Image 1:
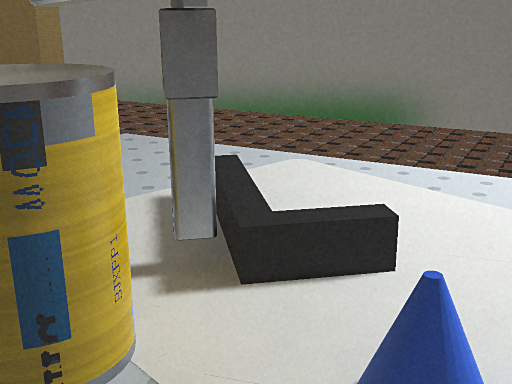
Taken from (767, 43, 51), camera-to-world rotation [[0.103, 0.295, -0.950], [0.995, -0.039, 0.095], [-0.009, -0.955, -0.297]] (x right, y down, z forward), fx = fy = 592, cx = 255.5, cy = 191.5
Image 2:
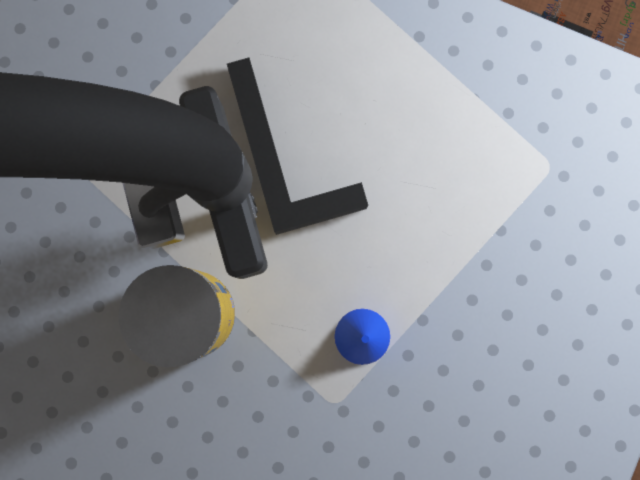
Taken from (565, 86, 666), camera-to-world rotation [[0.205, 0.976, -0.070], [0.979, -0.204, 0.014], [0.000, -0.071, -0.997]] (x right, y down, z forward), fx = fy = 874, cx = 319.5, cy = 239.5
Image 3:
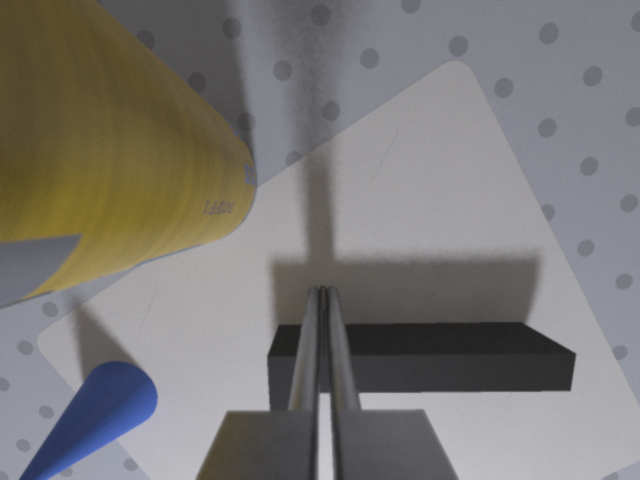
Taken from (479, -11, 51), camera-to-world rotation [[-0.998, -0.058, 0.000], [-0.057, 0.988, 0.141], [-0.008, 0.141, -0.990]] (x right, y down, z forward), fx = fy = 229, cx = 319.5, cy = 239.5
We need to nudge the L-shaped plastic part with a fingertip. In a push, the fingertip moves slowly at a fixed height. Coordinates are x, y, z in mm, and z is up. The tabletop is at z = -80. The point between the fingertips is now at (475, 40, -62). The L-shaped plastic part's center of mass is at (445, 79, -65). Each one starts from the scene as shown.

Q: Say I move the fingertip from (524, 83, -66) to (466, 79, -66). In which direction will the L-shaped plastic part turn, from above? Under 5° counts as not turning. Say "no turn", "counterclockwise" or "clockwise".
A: no turn

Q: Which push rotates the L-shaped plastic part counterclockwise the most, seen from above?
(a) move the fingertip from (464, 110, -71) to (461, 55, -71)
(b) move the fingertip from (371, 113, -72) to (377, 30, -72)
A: (b)

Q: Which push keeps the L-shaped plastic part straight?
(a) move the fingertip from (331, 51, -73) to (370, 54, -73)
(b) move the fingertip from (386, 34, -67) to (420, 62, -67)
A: (a)
